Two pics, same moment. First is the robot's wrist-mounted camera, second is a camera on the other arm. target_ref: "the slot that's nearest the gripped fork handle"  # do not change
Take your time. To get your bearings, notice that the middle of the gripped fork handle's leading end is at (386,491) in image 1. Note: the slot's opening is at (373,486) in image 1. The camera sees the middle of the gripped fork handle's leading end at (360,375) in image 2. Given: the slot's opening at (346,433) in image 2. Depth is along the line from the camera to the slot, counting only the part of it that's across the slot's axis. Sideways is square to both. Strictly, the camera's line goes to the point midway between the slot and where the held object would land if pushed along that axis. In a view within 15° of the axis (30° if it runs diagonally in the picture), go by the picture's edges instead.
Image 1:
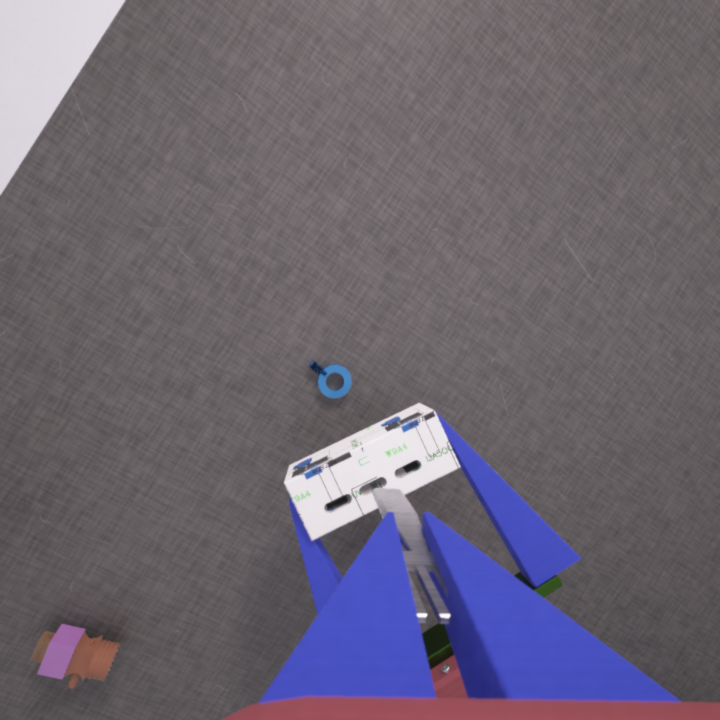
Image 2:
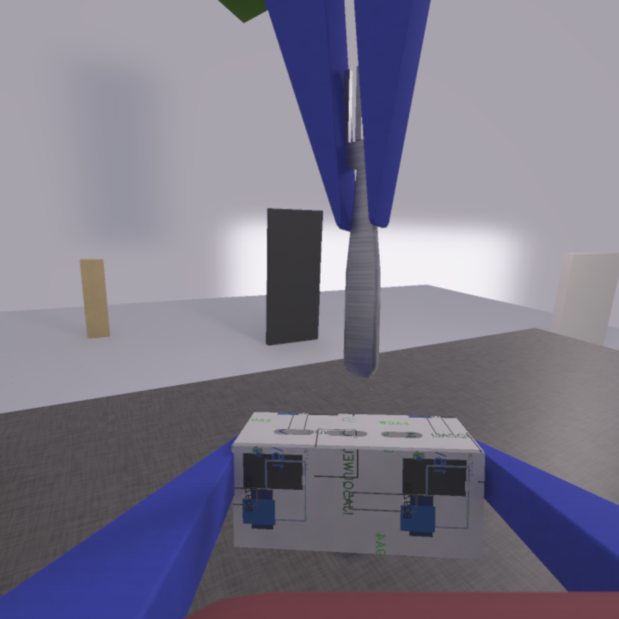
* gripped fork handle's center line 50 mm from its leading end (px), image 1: (404,524)
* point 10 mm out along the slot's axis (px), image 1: (375,492)
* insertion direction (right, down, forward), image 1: [-0.08, -0.01, 1.00]
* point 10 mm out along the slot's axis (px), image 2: (346,407)
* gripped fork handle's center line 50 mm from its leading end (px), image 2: (363,244)
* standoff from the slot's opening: 22 mm
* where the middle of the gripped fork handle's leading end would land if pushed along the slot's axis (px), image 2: (360,431)
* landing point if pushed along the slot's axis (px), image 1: (380,478)
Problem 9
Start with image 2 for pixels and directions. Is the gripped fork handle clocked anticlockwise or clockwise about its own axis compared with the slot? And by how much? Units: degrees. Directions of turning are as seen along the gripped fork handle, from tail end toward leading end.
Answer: clockwise, 29.0°
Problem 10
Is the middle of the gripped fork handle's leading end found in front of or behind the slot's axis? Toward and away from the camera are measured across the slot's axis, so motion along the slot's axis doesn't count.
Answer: behind
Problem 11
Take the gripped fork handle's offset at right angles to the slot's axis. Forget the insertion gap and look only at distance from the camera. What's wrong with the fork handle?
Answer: Too far from the camera.
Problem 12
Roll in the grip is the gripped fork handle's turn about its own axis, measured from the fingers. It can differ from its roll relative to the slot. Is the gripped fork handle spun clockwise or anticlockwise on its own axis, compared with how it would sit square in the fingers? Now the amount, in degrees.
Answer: clockwise, 3.0°
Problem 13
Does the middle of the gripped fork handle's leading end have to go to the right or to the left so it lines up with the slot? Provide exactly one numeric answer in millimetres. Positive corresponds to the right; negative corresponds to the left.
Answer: -5
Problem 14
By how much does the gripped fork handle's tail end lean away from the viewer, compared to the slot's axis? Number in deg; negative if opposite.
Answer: 2.6
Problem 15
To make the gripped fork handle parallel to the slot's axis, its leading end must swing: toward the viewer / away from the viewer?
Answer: away
